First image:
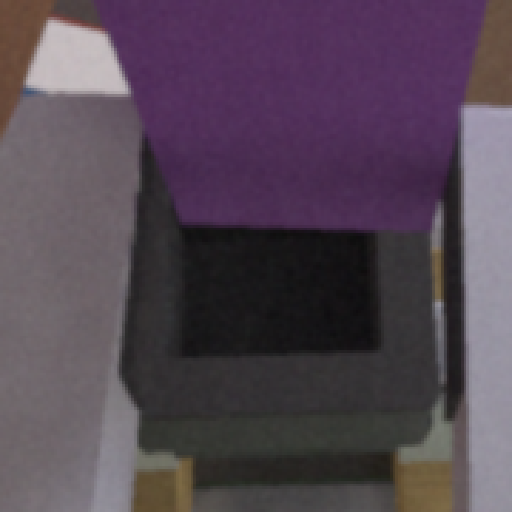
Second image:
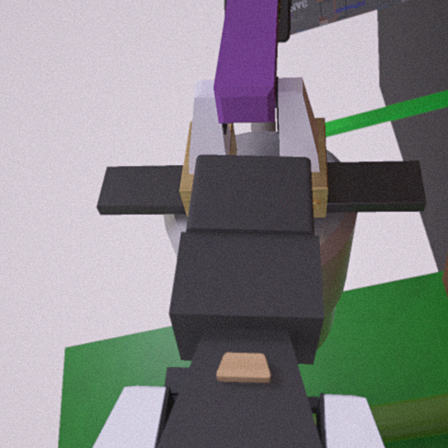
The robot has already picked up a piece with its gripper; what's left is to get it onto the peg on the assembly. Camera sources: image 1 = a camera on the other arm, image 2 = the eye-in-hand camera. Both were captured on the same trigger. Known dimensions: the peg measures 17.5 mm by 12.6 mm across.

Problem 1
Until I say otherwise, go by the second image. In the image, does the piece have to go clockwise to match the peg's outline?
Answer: No.
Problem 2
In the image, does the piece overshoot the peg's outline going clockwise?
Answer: Yes.
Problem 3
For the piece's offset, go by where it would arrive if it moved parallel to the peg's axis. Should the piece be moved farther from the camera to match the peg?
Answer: No
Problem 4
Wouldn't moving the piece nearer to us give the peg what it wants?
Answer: Yes
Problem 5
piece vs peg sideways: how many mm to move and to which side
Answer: 4 mm, left
